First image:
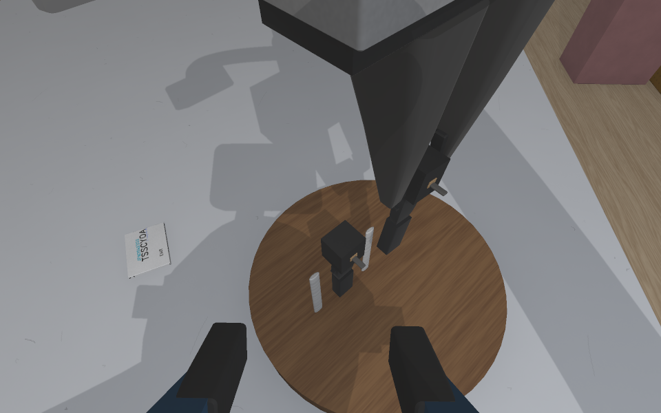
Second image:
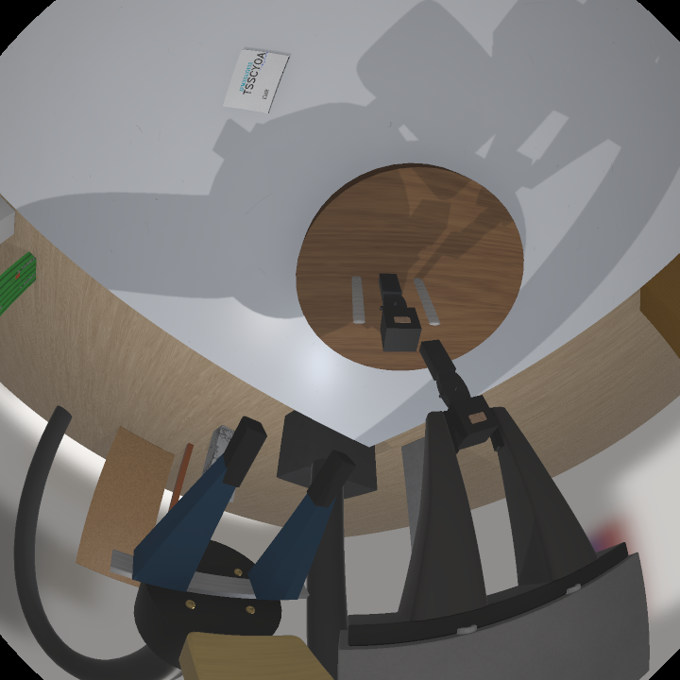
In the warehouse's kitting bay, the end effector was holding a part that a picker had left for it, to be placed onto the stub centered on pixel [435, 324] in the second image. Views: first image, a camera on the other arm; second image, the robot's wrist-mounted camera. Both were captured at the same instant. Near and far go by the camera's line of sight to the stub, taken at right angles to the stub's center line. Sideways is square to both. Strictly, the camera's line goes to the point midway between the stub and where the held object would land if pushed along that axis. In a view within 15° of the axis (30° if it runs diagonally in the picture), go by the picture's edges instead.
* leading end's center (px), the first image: (388, 245)
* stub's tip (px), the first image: (369, 229)
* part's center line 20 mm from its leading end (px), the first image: (400, 215)
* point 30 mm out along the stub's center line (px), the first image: (375, 187)
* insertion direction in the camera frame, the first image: [0.02, 0.59, 0.81]
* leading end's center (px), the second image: (428, 344)
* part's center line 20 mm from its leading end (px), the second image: (446, 377)
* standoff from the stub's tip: 1 mm
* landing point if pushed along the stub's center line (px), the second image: (428, 343)
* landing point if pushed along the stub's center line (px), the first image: (387, 246)
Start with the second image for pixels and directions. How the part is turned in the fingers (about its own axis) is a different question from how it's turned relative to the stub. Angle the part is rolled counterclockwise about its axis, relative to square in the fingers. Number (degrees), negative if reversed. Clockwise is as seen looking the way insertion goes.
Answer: -1
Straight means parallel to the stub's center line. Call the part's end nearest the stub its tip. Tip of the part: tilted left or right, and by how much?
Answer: Left by 9°
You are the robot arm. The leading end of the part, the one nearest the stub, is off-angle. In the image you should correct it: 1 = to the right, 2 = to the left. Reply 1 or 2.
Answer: 1
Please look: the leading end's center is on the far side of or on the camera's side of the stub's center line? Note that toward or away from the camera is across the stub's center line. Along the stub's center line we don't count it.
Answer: far side
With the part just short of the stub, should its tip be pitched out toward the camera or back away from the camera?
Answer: Back away from the camera
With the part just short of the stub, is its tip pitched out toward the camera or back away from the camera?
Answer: Out toward the camera
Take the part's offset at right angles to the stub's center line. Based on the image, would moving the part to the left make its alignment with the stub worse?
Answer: Yes
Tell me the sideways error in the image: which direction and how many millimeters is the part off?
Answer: Left, 6 mm
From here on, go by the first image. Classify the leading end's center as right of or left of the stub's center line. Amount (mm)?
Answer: 9 mm right
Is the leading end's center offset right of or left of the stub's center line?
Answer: right
